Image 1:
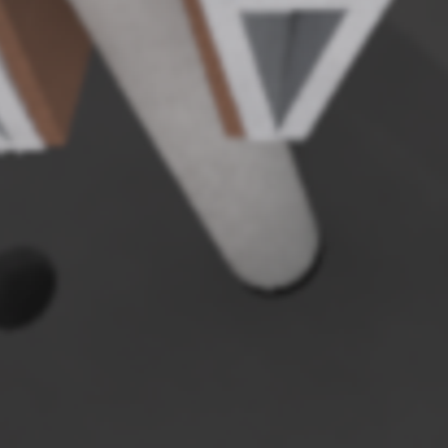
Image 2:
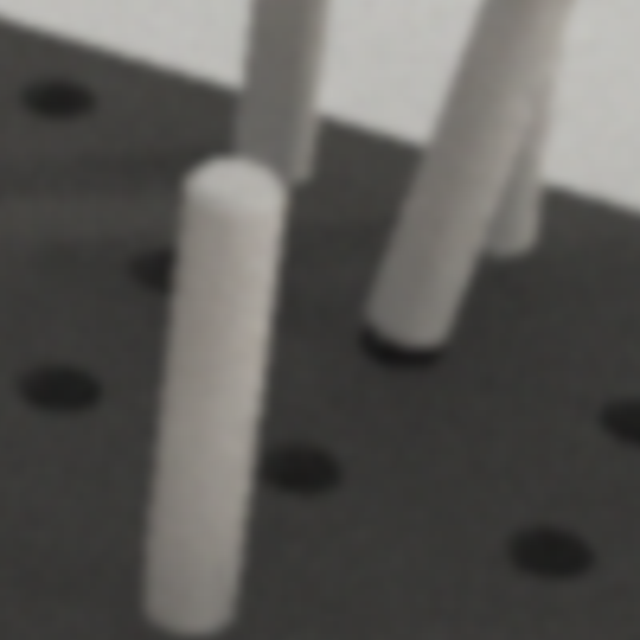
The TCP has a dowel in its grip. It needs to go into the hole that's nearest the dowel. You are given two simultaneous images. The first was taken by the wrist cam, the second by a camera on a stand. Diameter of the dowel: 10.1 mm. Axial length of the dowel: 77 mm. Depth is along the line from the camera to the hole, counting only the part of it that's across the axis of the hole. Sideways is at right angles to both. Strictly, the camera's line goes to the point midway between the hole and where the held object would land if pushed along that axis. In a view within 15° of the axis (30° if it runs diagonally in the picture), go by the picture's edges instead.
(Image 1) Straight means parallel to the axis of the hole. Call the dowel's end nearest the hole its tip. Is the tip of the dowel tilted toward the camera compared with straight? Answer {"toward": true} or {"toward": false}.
{"toward": false}
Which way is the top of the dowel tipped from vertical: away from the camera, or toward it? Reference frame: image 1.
toward
